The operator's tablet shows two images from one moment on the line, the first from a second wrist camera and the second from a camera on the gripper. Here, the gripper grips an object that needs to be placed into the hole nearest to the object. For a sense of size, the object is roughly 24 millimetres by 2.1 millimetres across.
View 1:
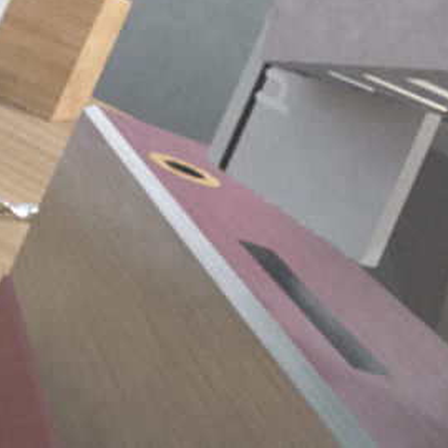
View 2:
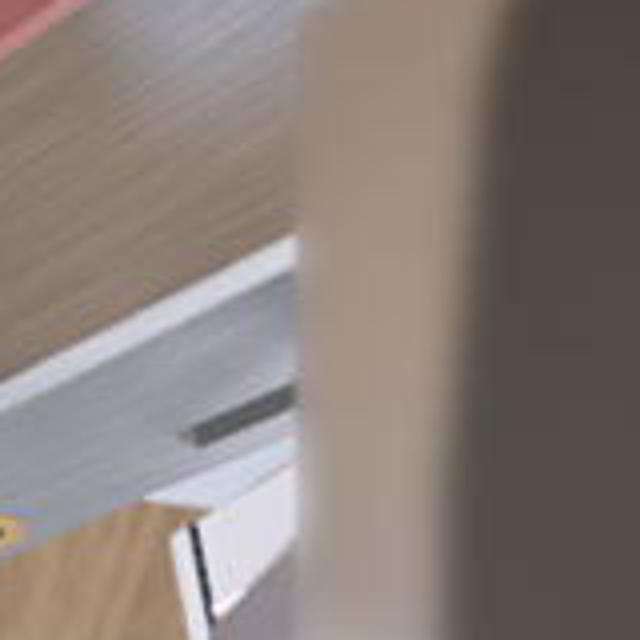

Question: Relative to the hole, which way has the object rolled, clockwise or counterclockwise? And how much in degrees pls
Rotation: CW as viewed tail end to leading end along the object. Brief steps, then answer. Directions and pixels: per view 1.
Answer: Across its leading end, its midline runs from (211, 161) to (367, 267)
Matched to the hole, that would run from (238, 170) to (337, 258)
So it's rolled about 17° counterclockwise
Final answer: Counterclockwise, 17 degrees

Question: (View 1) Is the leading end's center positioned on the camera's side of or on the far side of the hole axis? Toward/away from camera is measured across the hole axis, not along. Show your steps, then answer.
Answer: View 1: leading end at (281, 209), hole at (306, 300)
View 2: leading end at (270, 482), hole at (322, 382)
Let g be the gap along the axis, d the offset away from view 1's camera, and s the offset to the right in view 1
s ≈ -5.4 mm
In view 1 it looks 6.5 mm out along the axis: 0.97 g + 0.24 d + 0.01 s = 6.5
In view 2 it looks -6.1 mm across the axis (right is positive): -0.98 d + 0.22 s = -6.1
Solving: g = 5.5 mm, d = 5.0 mm
Final answer: Far side

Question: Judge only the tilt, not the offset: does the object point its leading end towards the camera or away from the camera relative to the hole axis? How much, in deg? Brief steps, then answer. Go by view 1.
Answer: Leading end at (281, 209)
10 mm back along its center line: (324, 112)
If it were straight, that would be at (324, 112)
The difference has a component of 0.0 px away from the camera
At about 0.76 px/mm, that's 0.0 / 0.76 = 0.0 mm
Its tail end leans asin(0.0 / 10) = 0° that way
Final answer: 0 degrees

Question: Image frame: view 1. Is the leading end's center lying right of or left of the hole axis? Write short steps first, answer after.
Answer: Leading end at (281, 209), hole at (306, 300)
Gap along the axis ≈ 5.5 mm
Pushed straight in, it lands at (258, 262)
Its miss has a component of 58.9 px left
Scale that way ≈ 10.94 px/mm
Offset = 58.9 / 10.94 = 5.4 mm
Final answer: Left

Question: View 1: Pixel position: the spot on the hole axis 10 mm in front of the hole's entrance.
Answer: (351, 196)

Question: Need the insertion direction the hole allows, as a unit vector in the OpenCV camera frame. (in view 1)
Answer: [-0.41, 0.91, -0.03]

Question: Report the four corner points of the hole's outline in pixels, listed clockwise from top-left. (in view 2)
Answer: (172, 434), (468, 302), (484, 326), (198, 449)

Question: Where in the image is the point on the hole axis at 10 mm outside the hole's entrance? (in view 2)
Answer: (348, 496)

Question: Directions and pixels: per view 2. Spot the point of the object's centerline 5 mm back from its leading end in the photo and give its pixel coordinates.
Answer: (282, 537)

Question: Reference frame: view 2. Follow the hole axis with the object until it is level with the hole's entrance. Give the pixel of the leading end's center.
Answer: (257, 423)
